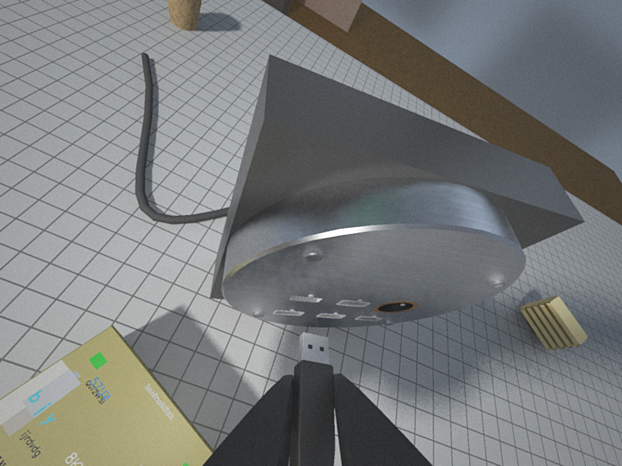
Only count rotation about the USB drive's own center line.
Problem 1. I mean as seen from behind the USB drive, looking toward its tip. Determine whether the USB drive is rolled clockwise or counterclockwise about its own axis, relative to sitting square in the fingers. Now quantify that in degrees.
24 deg clockwise
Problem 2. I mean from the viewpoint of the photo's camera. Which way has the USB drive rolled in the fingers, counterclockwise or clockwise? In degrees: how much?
24 deg clockwise
